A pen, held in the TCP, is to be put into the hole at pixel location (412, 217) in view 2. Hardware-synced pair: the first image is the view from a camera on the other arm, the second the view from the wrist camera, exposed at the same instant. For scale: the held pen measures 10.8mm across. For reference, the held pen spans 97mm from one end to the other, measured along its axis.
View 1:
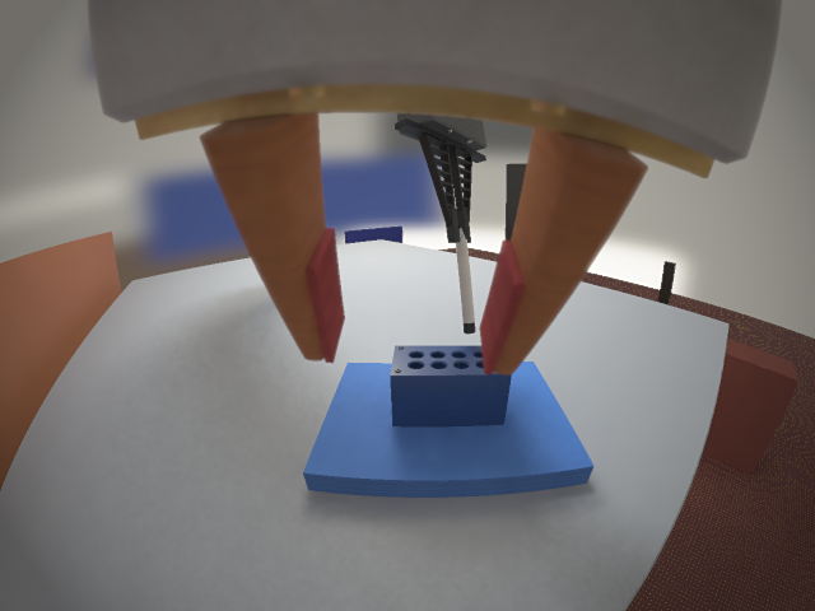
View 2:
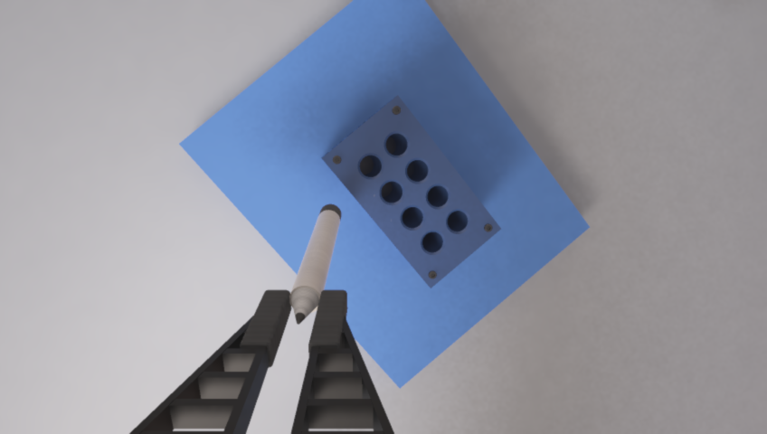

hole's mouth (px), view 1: (437, 354)
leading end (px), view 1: (469, 333)
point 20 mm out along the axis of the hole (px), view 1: (438, 332)
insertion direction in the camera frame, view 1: [0.02, 0.95, 0.32]
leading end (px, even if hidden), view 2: (331, 213)
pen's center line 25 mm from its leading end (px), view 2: (325, 232)
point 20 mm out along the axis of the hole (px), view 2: (421, 223)
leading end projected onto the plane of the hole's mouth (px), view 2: (330, 212)
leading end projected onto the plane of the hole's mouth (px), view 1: (469, 338)
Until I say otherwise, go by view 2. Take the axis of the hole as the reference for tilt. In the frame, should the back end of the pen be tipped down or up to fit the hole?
up
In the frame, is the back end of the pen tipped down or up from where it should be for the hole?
down
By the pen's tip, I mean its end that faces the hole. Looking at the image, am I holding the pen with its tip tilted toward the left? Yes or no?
No
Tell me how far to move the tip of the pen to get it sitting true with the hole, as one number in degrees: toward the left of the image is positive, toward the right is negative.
7.6°
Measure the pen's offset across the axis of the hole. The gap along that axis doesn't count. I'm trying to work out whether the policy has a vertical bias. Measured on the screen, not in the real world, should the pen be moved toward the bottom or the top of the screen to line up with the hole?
Bottom
